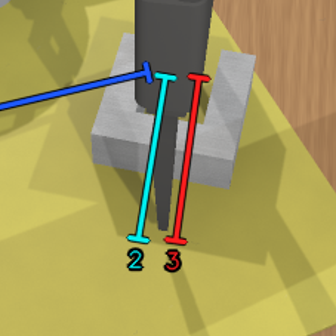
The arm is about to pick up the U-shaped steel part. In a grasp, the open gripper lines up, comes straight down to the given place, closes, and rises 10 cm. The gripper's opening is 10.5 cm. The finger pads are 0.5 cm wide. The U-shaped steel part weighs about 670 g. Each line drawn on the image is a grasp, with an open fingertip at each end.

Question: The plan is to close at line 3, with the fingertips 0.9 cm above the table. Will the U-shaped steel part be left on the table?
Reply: No
